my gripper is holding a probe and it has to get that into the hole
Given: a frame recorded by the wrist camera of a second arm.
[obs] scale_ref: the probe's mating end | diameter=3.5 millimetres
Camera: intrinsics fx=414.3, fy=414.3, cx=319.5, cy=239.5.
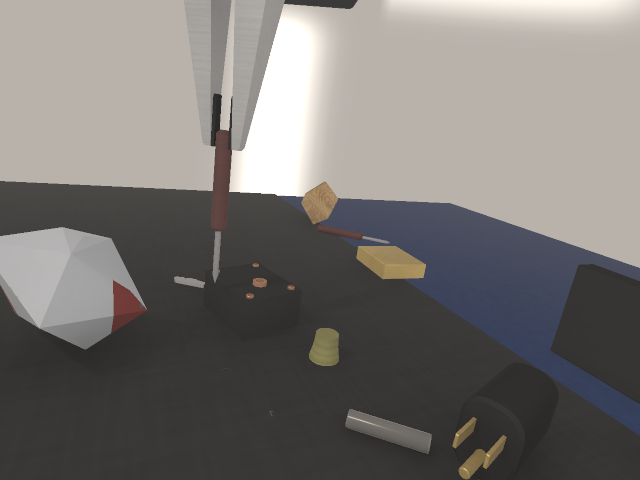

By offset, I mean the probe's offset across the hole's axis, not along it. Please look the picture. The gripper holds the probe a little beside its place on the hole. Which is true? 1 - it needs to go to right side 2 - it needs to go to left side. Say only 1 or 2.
1
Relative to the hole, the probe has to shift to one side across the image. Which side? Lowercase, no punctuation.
right
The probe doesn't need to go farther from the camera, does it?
Yes, it does.
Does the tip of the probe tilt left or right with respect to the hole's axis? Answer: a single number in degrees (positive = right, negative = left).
0
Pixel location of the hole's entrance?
(260, 280)
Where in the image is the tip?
(214, 282)
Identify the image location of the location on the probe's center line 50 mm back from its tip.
(220, 205)
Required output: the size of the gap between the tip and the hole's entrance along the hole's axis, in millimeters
1.6 mm
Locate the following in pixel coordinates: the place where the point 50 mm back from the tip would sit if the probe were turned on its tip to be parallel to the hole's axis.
(220, 205)
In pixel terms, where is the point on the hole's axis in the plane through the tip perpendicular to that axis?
(260, 278)
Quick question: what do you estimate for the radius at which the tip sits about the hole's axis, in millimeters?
30.7 mm
